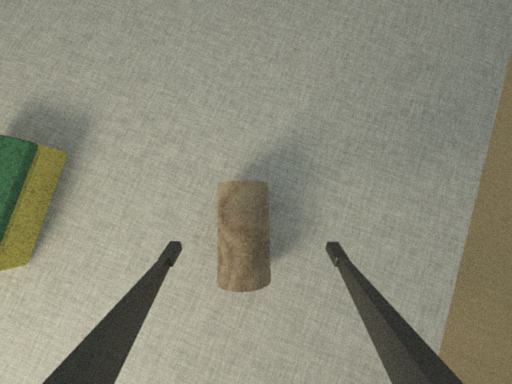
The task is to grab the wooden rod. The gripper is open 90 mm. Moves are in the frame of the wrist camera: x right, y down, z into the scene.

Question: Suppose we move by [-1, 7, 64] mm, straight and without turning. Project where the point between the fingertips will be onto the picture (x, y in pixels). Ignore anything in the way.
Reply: [254, 233]

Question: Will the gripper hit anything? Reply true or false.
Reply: true
